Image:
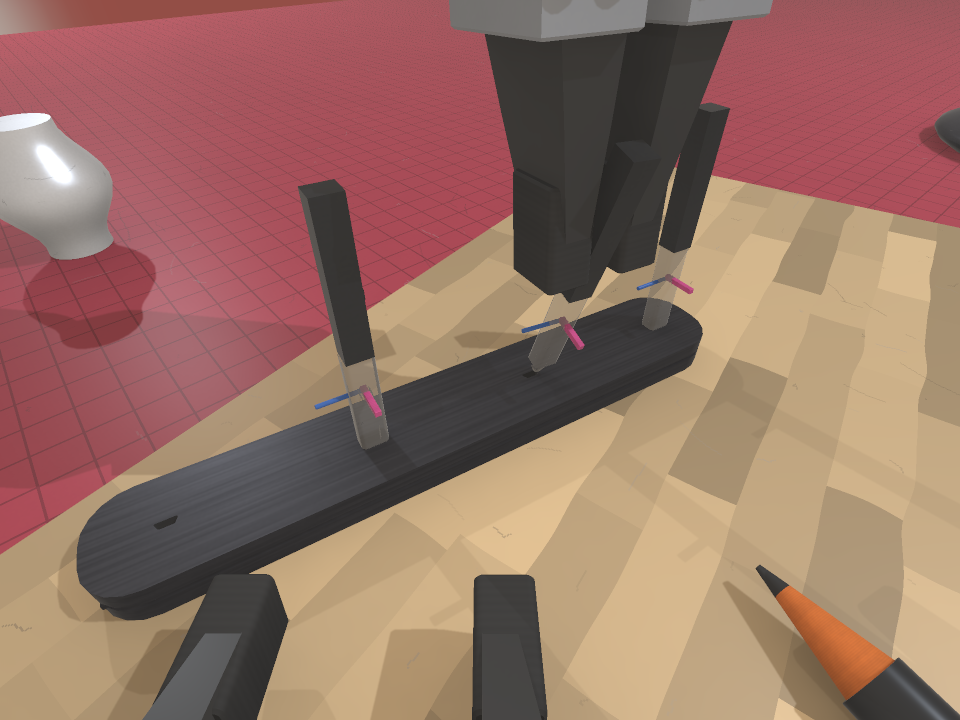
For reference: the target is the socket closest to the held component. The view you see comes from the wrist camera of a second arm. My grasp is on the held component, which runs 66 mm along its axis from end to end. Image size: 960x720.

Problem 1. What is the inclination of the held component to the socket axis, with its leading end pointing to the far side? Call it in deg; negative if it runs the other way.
12
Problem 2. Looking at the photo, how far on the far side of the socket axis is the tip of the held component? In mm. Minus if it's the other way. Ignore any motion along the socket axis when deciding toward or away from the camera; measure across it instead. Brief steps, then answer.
Leading end at (537, 370), socket at (530, 374)
Gap along the axis ≈ 0.3 mm
Pushed straight in, it lands at (536, 371)
Its miss has a component of 3.2 px to the far side
Scale that way ≈ 2.48 px/mm
Offset = 3.2 / 2.48 = 1.3 mm
Answer: 1.3
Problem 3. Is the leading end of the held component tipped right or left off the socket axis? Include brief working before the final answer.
Leading end at (537, 370)
50 mm back along its center line: (604, 223)
If it were straight, that would be at (552, 189)
The difference has a component of 52.8 px right
At about 5.09 px/mm, that's 52.8 / 5.09 = 10.4 mm
Its rear end leans asin(10.4 / 50) = 12° that way, so its leading end points left
Answer: left
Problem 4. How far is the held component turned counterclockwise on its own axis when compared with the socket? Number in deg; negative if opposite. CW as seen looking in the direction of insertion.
-3
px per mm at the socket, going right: 3.8
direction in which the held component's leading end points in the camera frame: [-0.17, 0.58, 0.80]
